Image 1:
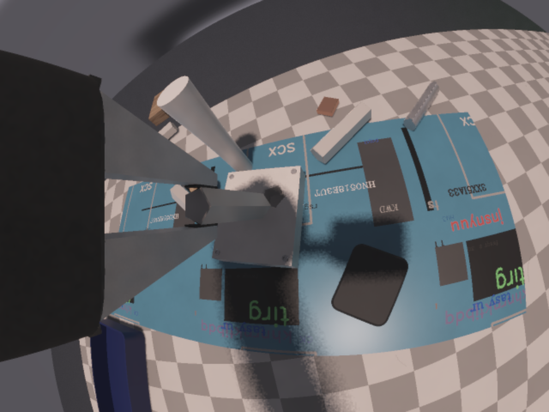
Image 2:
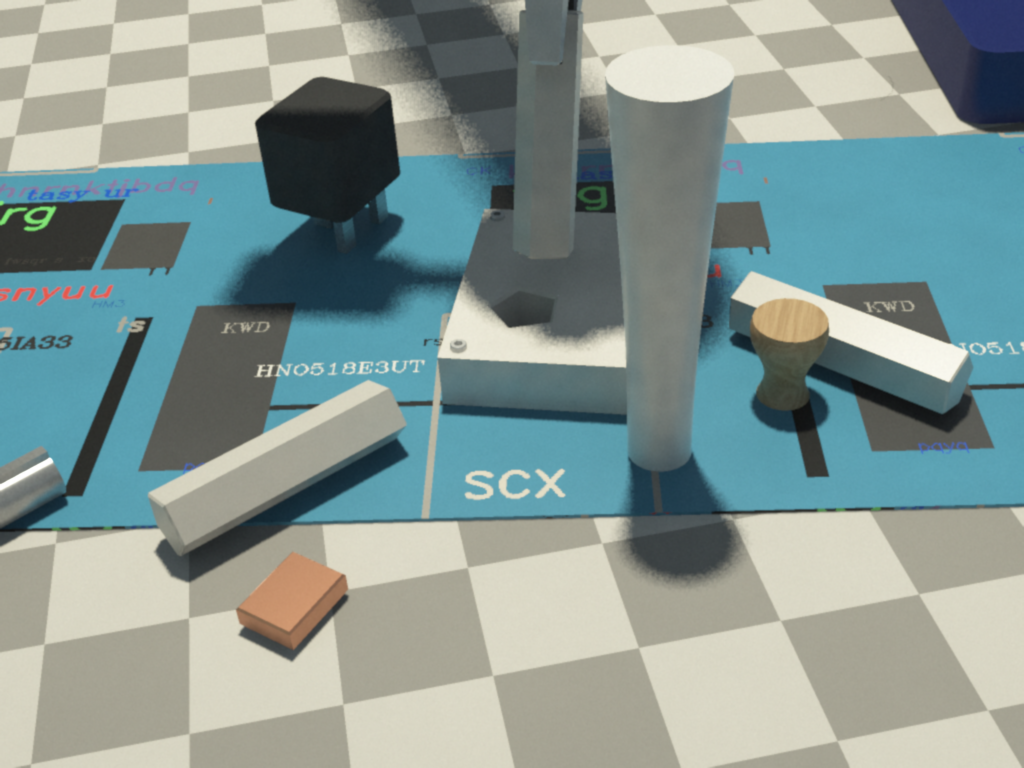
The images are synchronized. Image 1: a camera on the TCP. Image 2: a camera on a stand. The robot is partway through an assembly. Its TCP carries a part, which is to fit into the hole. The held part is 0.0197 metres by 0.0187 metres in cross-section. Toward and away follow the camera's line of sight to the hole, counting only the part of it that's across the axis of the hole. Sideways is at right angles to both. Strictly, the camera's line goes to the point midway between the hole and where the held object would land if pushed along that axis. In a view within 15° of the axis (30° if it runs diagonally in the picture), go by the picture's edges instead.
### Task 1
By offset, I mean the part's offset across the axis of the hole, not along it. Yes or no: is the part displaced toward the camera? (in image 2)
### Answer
No
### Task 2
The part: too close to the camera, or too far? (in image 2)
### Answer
Too far
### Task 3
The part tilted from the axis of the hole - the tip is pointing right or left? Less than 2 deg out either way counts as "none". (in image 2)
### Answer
left
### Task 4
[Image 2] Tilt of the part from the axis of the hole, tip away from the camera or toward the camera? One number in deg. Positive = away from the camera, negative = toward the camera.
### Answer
-20
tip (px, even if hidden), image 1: [259, 205]
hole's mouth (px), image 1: [272, 195]
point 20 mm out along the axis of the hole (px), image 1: [263, 185]
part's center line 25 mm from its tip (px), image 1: [243, 205]
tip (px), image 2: [544, 253]
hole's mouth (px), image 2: [524, 307]
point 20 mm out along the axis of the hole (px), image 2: [521, 254]
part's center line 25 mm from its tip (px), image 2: [547, 174]
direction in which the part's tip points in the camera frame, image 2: [-0.03, 0.95, 0.32]
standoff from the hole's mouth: 11.7 mm
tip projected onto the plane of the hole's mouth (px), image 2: [545, 283]
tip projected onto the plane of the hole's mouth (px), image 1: [265, 210]
